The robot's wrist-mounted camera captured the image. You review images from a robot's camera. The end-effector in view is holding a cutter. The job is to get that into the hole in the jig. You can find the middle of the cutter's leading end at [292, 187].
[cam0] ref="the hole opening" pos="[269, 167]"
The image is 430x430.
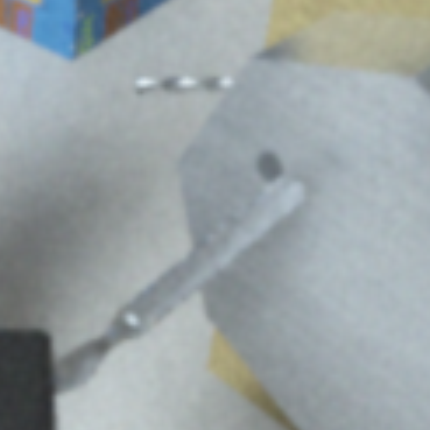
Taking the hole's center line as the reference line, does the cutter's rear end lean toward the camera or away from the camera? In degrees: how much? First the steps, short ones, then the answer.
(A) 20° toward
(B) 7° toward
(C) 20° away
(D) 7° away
Leading end at [292, 187]
30 mm back along its center line: [95, 352]
If it were straight, that would be at [92, 318]
The difference has a component of 18.8 px away from the camera
At about 5.58 px/mm, that's 18.8 / 5.58 = 3.4 mm
Its rear end leans asin(3.4 / 30) = 7° that way, so its leading end points toward the camera
Answer: D
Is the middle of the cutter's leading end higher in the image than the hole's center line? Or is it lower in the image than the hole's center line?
lower
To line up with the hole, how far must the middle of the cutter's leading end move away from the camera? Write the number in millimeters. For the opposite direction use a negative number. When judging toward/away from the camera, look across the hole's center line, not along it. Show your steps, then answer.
Leading end at [292, 187], hole at [269, 167]
Gap along the axis ≈ 3.6 mm
Pushed straight in, it lands at [312, 174]
Its miss has a component of 32.5 px toward the camera
Scale that way ≈ 6.19 px/mm
Offset = 32.5 / 6.19 = 5.3 mm
Answer: 5.3
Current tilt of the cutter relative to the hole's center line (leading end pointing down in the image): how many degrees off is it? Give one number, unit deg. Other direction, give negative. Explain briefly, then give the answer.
Leading end at [292, 187]
30 mm back along its center line: [95, 352]
If it were straight, that would be at [92, 318]
The difference has a component of 30.8 px down in the image
At about 10.67 px/mm, that's 30.8 / 10.67 = 2.9 mm
Its rear end leans asin(2.9 / 30) = 6° that way, so its leading end points up in the image
Answer: -6
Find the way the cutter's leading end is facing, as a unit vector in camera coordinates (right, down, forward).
[0.73, -0.56, 0.39]
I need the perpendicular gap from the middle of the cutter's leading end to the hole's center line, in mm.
6.1
